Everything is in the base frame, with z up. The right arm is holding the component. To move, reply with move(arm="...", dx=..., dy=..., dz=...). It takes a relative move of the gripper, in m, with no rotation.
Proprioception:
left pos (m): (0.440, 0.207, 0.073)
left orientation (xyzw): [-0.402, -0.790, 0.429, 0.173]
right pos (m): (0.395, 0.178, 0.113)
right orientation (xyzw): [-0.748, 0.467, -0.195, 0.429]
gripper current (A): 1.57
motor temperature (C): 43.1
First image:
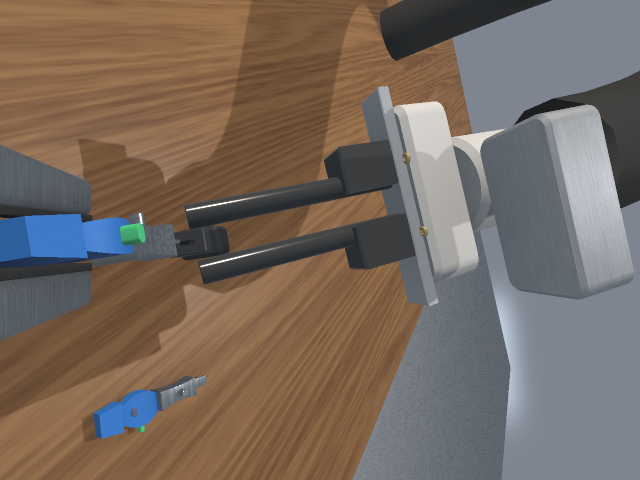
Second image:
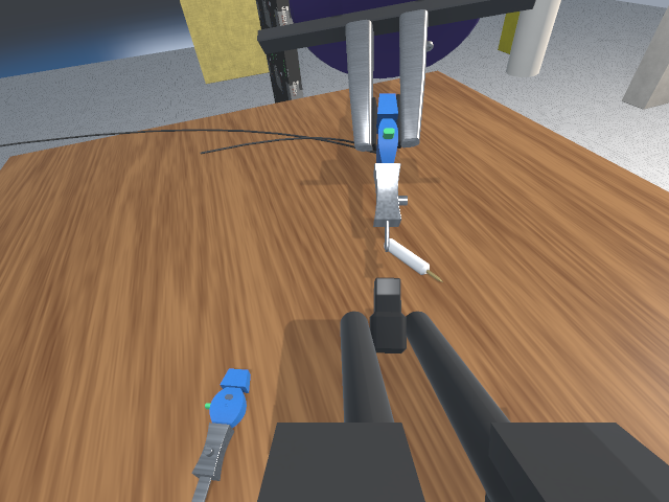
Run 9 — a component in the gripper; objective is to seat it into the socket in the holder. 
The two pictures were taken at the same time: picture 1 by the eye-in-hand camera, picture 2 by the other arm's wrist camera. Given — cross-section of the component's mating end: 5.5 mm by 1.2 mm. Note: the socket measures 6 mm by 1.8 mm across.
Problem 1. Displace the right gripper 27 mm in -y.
move(arm="right", dx=0.000, dy=-0.027, dz=0.000)
